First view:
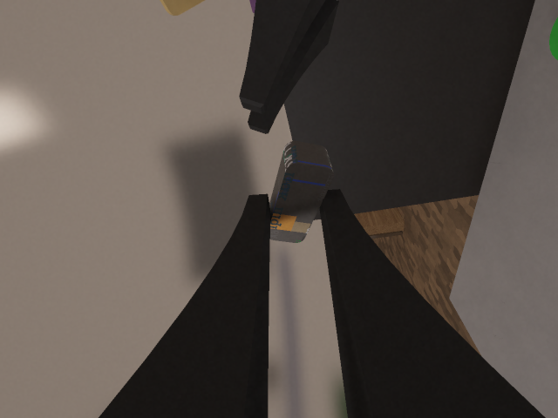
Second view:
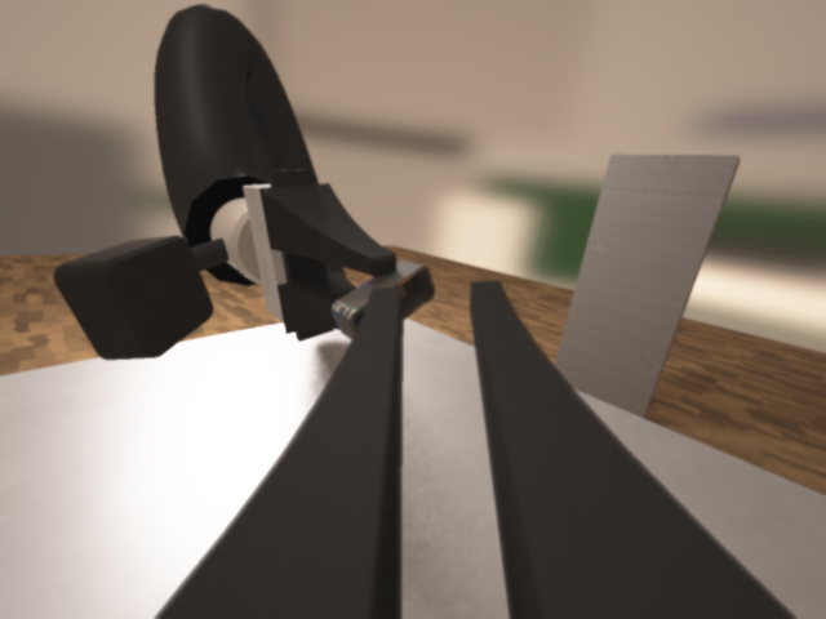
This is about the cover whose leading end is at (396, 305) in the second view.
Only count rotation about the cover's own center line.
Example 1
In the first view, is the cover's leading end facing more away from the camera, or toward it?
Away

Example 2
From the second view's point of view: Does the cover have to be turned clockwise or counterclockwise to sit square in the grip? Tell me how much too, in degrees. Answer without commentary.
Clockwise, 17.6°
